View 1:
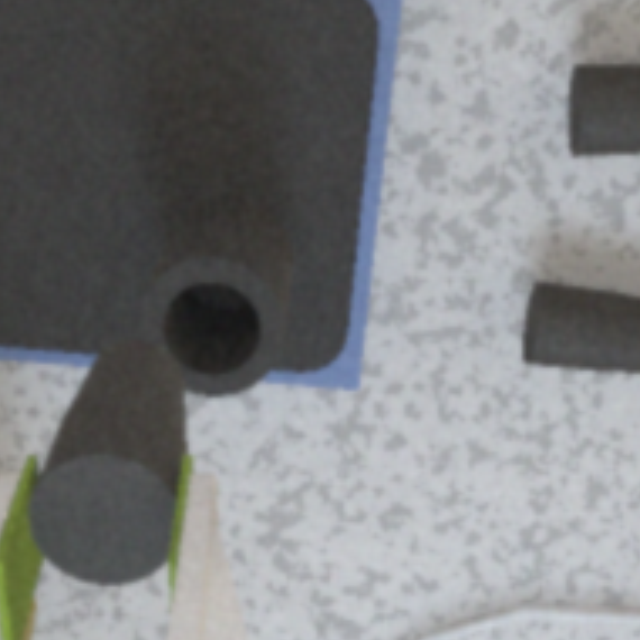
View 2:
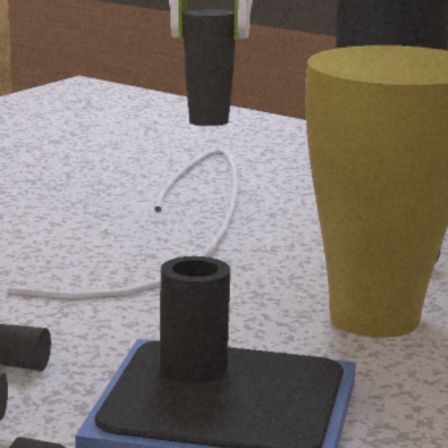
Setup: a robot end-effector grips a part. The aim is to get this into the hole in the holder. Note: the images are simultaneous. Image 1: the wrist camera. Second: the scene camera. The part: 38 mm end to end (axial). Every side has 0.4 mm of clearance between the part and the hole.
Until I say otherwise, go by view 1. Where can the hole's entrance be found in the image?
[212, 329]
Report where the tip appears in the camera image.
[136, 384]
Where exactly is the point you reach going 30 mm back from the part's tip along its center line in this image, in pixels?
[112, 488]
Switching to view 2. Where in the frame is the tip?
[208, 122]
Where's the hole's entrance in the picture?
[195, 268]
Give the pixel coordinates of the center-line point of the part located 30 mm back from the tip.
[209, 37]
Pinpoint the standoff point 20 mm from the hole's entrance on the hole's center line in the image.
[196, 219]
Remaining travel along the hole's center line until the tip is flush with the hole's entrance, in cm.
6.19 cm
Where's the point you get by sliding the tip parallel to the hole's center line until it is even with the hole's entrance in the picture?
[205, 282]
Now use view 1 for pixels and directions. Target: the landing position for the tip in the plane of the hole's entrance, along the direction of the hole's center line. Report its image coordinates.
[179, 257]
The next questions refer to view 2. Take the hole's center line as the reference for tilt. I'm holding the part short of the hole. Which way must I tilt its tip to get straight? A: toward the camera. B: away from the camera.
B
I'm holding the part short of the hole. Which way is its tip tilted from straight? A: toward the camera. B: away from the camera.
A
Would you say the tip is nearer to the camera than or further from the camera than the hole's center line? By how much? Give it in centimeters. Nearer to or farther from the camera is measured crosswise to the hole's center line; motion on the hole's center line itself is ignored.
Nearer, 1.45 cm
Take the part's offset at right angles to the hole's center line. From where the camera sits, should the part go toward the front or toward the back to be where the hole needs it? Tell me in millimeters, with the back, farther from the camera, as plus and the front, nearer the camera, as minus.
+14.5 mm
